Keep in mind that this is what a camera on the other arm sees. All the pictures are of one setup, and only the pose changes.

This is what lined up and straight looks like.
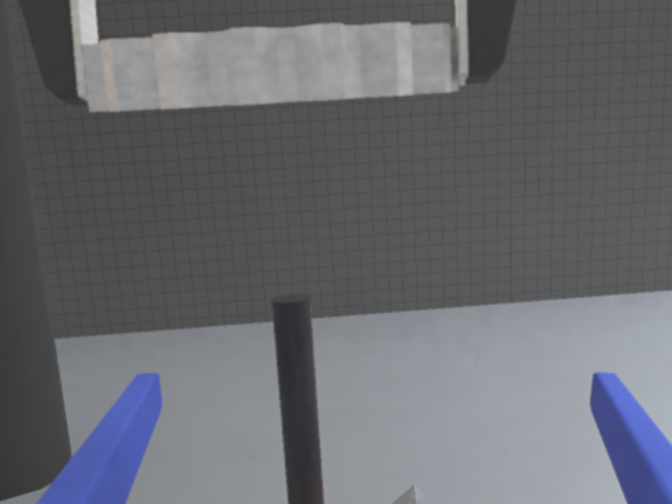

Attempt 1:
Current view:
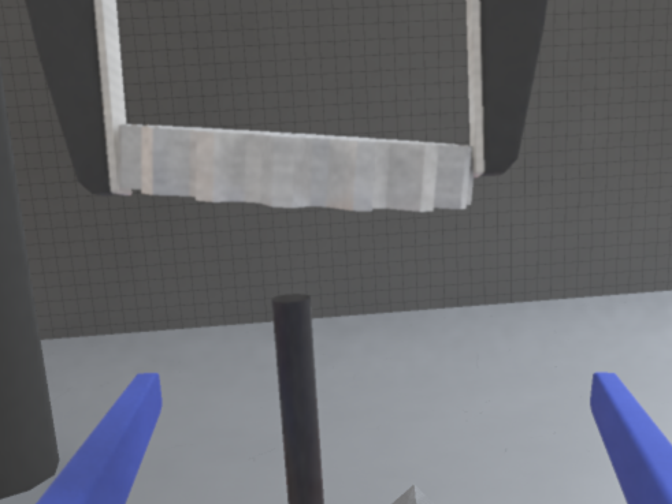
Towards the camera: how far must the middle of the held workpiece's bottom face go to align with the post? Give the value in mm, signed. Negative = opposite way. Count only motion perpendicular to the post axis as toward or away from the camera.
2
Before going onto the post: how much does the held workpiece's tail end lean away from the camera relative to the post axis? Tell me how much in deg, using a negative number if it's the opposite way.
2
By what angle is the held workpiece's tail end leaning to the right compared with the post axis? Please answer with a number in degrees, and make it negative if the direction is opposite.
7
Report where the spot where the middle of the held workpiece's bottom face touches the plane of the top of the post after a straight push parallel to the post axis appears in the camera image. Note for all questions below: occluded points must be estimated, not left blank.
(303, 294)
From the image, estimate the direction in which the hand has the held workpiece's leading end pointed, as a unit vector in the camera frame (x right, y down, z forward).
[-0.06, 0.96, 0.27]
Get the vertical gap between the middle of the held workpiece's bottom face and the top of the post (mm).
15 mm

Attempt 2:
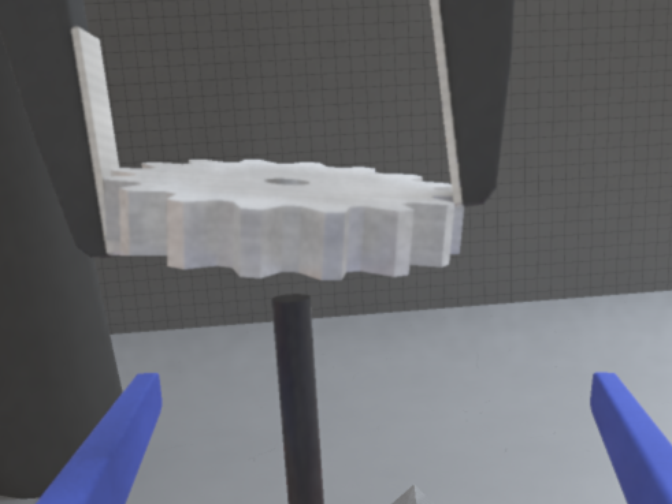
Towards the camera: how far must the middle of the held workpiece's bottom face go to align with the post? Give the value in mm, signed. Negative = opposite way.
0
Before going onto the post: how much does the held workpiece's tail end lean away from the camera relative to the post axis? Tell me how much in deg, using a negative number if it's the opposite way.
-3
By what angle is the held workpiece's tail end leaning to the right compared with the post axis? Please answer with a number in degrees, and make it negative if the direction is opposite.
6
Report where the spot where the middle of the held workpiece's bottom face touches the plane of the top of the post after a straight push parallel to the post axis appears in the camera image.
(289, 298)
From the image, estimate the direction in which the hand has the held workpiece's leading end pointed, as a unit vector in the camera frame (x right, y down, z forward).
[-0.06, 0.94, 0.35]
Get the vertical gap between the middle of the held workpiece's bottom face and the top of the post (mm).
9 mm
